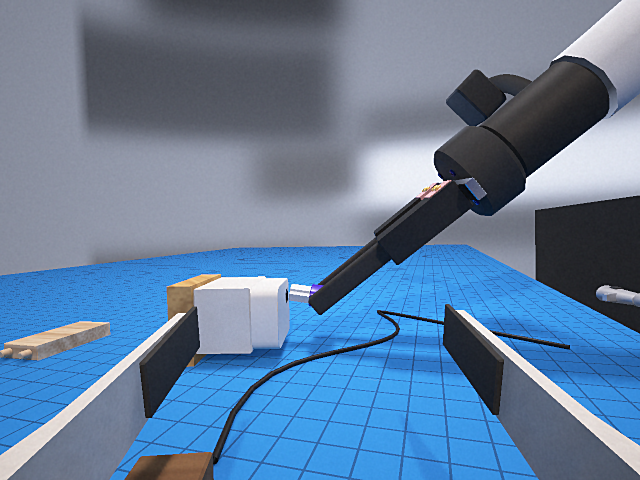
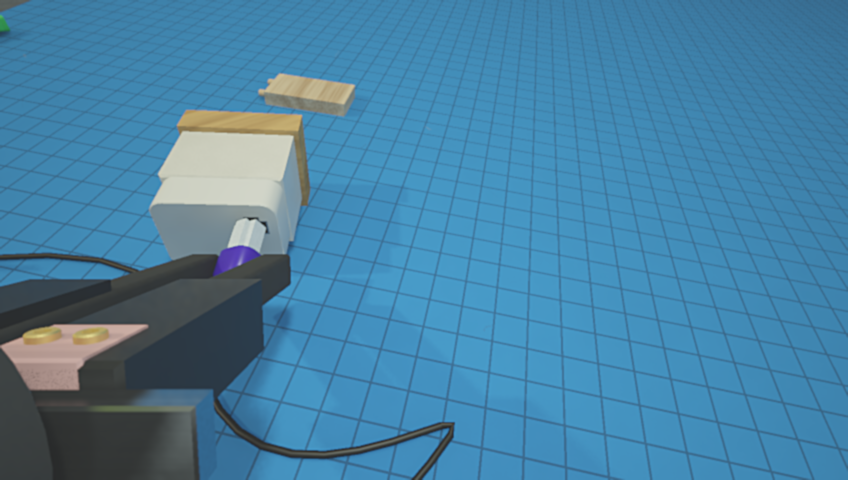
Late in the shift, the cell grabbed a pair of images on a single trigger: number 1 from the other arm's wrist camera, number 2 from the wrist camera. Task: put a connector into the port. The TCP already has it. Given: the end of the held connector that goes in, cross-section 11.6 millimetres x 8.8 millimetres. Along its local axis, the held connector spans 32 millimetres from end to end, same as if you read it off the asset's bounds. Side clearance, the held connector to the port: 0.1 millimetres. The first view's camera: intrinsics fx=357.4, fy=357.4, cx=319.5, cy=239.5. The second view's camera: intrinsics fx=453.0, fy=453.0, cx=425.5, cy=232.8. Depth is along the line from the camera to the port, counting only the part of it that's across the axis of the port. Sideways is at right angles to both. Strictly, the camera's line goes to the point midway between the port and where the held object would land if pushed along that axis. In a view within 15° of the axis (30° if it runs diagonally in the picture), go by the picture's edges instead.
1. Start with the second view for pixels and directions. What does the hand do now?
Tilt the connector's tail end 10° closer to the camera, pivoting on its leading end. Twist it 29° clockwise, as seen from its tail end. Shift the connector 1 mm right and 3 mm farther from the camera. Then slide it straight in.
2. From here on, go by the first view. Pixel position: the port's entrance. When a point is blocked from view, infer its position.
(286,296)
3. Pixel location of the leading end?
(290,292)
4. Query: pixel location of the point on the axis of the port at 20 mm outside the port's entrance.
(313,296)
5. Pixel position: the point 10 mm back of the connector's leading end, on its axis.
(303,294)
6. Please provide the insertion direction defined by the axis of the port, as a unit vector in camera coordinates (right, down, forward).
[-1.00, 0.03, 0.05]
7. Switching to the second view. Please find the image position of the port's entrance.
(253,227)
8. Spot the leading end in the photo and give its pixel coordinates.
(250,226)
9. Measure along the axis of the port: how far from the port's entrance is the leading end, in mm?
3 mm
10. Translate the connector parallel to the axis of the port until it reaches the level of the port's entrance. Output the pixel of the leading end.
(251,221)
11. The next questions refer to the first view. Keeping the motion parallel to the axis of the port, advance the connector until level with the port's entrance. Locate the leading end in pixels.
(286,292)
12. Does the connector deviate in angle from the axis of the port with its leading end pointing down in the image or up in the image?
Up
